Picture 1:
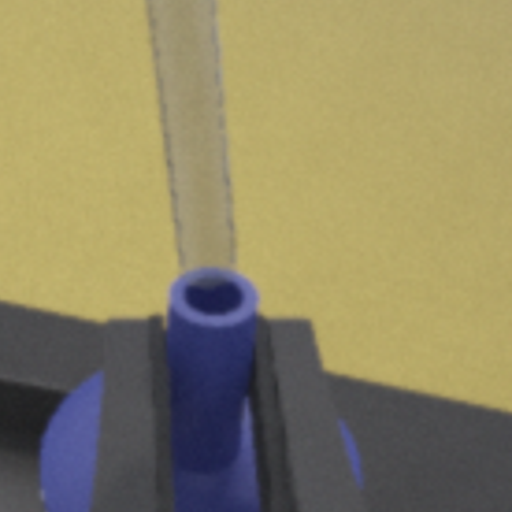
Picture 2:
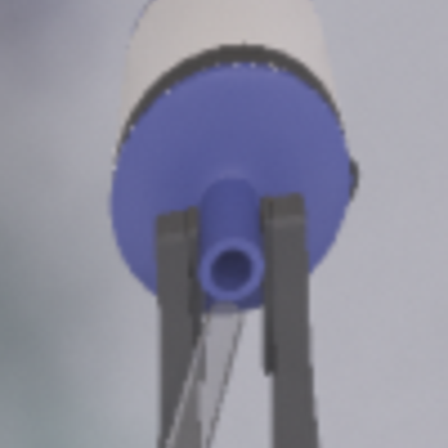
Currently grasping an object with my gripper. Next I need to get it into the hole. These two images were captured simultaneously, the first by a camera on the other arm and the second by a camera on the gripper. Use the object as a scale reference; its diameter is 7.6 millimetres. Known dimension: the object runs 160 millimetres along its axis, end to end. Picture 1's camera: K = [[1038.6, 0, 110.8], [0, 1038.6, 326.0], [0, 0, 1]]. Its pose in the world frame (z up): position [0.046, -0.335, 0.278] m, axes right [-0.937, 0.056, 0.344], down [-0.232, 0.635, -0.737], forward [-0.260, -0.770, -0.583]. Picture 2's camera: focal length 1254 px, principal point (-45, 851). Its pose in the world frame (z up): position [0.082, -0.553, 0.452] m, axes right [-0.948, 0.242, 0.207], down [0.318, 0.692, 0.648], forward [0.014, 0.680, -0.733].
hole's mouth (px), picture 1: (213, 295)
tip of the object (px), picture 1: (208, 268)
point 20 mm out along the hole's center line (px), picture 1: (223, 175)
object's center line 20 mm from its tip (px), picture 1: (194, 134)
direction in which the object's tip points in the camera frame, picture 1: [0.14, 0.75, 0.64]
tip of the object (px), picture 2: (225, 320)
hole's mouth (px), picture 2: (231, 270)
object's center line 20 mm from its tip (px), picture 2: (211, 368)
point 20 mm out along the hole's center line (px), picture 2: (233, 316)
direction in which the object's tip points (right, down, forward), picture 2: [0.27, -0.73, 0.63]
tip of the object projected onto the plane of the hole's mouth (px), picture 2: (224, 299)
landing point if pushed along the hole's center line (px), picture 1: (204, 322)
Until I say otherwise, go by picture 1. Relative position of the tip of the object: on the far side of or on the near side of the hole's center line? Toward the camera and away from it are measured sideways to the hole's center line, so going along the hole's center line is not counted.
near side
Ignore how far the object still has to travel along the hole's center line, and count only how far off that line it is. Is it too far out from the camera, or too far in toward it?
Too far in toward the camera, 5.9 mm.
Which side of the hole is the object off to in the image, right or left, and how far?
Left, 0.9 mm
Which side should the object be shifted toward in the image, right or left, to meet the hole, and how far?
Right, 0.9 mm
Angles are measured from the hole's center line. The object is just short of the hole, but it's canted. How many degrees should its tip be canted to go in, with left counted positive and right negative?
+8°
